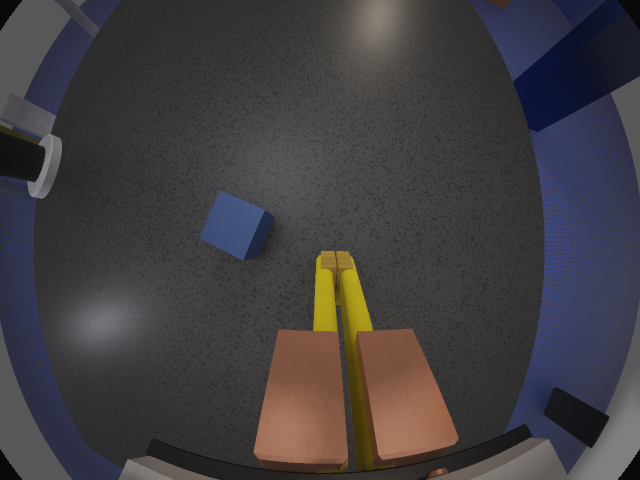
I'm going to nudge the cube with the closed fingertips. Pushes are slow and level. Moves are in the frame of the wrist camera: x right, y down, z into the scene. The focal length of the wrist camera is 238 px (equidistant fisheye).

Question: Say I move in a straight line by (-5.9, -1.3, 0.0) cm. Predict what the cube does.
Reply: It slides, and turns clockwise by about 35° (seen from above).

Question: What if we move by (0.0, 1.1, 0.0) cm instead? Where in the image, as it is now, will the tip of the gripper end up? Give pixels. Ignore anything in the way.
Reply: (334, 286)

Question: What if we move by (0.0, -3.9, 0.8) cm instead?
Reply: (333, 208)
